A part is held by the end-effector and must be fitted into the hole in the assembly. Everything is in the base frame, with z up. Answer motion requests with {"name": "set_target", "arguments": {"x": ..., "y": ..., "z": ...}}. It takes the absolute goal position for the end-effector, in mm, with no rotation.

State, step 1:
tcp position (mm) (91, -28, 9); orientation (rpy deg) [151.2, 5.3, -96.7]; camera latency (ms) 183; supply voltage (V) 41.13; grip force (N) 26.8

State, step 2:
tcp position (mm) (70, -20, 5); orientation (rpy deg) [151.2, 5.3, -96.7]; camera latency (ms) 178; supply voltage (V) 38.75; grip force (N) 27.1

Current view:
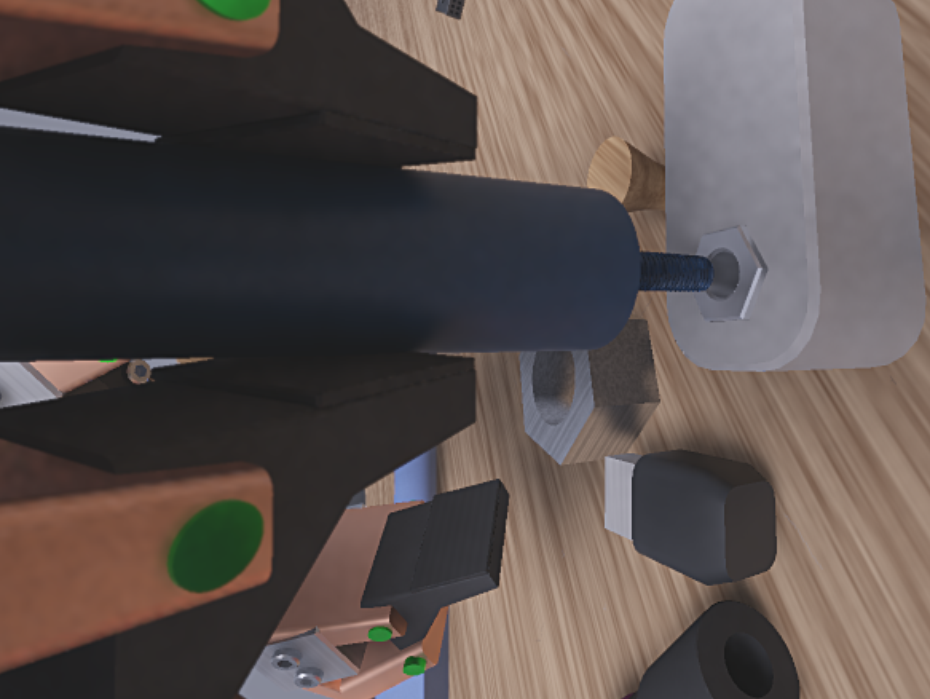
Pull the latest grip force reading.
27.1 N
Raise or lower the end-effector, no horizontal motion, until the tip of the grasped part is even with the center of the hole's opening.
{"name": "set_target", "arguments": {"x": 70, "y": -20, "z": 4}}
